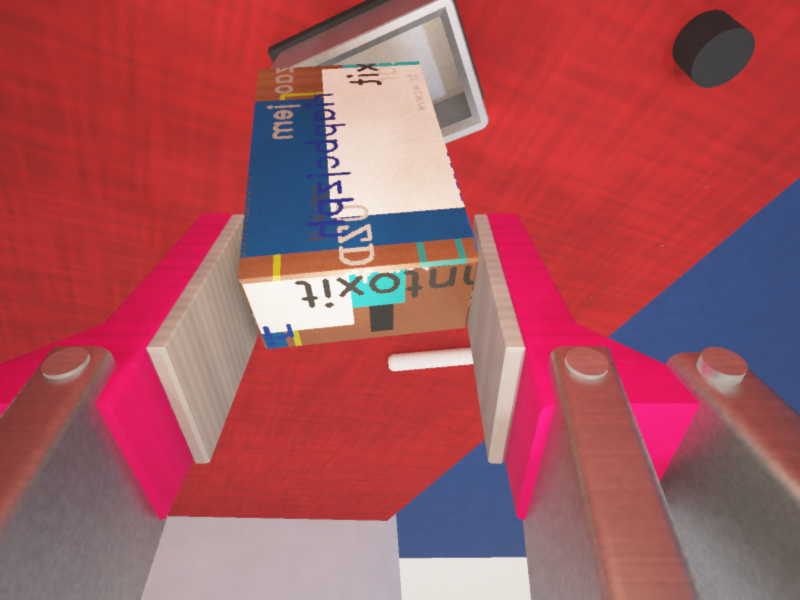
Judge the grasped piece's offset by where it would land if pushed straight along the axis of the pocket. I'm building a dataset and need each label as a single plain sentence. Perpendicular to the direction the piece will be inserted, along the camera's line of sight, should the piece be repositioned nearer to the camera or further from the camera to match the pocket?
It should be repositioned further from the camera.

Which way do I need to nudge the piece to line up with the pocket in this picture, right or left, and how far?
Right, 9.7 mm

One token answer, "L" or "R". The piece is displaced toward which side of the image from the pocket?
L

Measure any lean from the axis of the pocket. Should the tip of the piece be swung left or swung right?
It should be swung right.

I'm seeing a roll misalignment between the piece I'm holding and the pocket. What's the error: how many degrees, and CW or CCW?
22.2° CW

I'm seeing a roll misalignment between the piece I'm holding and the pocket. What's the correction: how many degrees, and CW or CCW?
22.2° CCW

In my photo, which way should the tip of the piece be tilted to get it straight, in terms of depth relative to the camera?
Away from the camera
